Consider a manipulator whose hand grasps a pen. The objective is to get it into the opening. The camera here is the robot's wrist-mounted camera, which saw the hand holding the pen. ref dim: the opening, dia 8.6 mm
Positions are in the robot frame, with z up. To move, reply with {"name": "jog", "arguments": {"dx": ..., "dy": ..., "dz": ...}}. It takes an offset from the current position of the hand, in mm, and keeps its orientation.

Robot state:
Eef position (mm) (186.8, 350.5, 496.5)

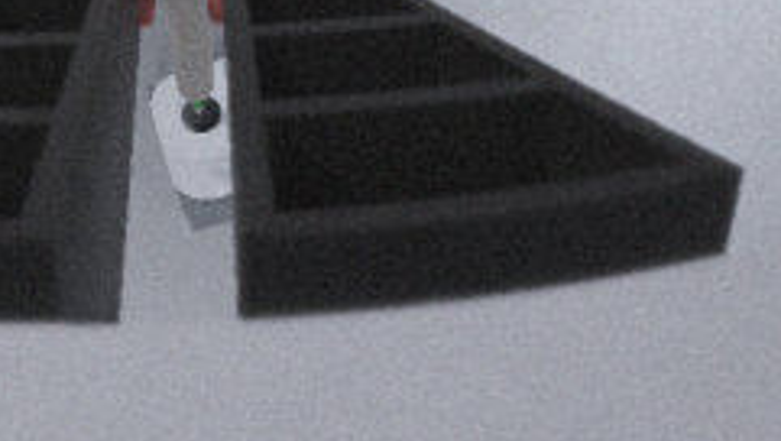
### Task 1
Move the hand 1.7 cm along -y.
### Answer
{"name": "jog", "arguments": {"dx": 0.0, "dy": -17.0, "dz": 0.0}}
